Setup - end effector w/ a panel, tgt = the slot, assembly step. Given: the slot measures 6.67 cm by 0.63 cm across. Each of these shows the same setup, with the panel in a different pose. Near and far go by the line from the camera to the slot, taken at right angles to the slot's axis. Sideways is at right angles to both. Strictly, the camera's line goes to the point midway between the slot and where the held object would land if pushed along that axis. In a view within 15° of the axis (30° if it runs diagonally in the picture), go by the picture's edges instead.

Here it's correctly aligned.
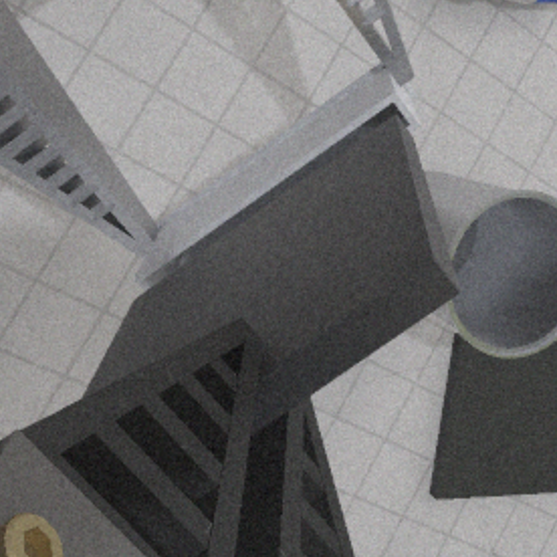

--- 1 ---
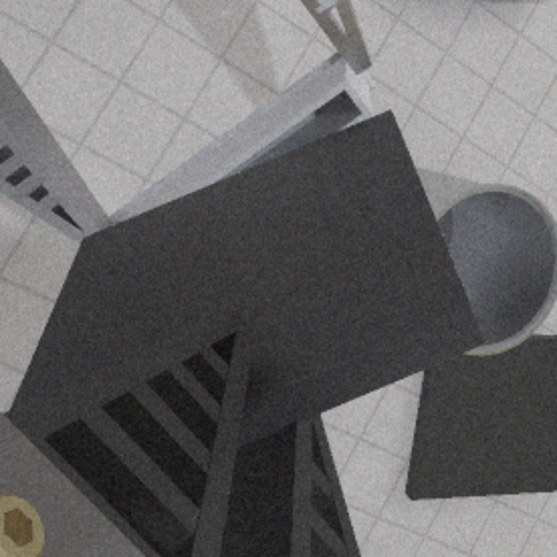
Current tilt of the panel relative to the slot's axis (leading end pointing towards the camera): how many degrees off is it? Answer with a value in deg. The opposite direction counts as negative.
4

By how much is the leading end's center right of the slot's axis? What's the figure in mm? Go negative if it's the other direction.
3.1
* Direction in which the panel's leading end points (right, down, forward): [-0.16, -0.35, 0.92]

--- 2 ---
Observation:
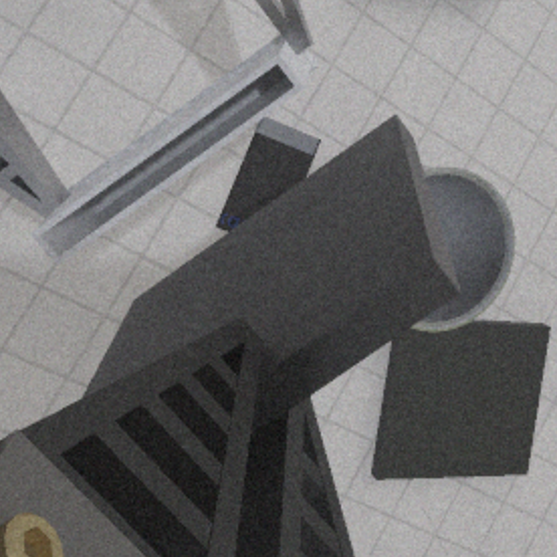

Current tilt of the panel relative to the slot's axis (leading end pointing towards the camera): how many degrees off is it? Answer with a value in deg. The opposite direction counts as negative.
0

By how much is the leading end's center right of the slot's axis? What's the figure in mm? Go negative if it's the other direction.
25.2
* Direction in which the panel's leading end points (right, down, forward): [-0.08, -0.25, 0.97]

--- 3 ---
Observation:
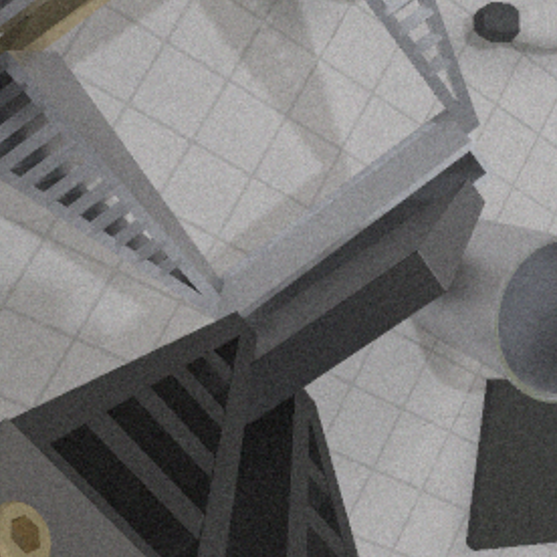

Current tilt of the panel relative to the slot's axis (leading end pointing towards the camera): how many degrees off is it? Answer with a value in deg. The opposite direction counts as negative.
-10

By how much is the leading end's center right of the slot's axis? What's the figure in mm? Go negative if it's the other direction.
-2.4
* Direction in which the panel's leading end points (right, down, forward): [0.14, -0.06, 0.99]
